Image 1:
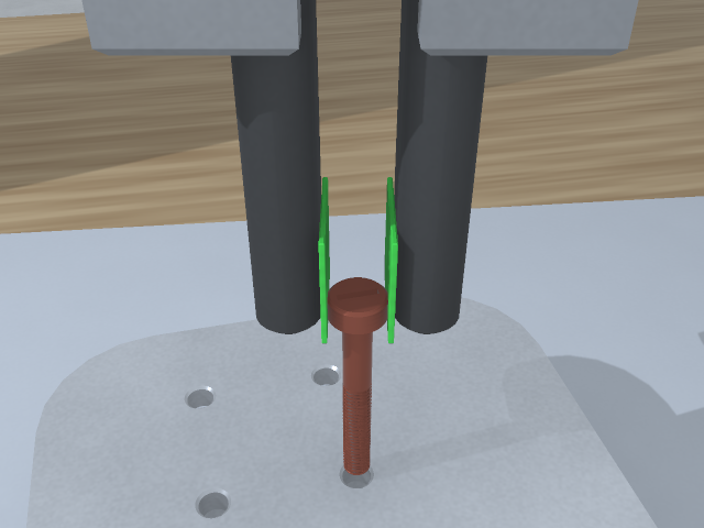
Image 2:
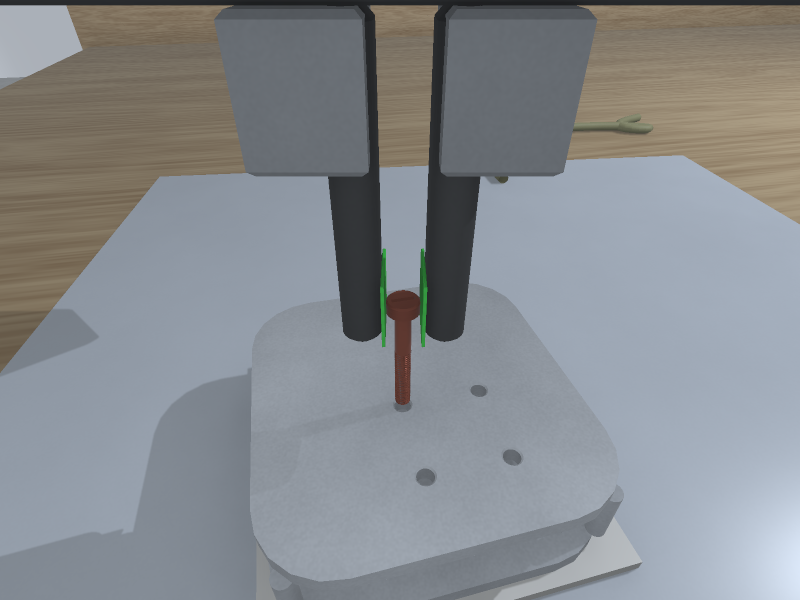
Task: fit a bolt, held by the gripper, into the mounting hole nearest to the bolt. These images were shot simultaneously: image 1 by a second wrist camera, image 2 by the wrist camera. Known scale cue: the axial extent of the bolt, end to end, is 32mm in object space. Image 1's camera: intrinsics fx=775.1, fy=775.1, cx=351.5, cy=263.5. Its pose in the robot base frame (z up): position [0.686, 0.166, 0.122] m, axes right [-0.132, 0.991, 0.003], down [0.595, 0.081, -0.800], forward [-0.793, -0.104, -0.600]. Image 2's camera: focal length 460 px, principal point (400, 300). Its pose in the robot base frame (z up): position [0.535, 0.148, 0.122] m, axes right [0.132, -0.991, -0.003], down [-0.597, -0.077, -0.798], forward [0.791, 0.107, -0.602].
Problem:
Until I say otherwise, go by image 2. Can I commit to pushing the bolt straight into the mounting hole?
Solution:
Yes. It's lined up and straight, so slide it straight in.
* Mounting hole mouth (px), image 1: (356, 474)
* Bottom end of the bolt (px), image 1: (356, 465)
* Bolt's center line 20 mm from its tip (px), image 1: (357, 367)
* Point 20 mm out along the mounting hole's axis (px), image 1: (357, 378)
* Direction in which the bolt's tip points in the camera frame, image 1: [0.00, 0.80, 0.60]
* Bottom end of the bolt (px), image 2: (402, 399)
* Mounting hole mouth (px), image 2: (402, 404)
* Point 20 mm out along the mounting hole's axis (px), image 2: (402, 348)
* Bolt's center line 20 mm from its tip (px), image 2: (402, 341)
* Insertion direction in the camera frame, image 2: [0.00, 0.80, 0.60]
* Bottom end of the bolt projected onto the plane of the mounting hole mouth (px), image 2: (402, 404)
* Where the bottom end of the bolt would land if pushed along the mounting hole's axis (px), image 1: (356, 474)
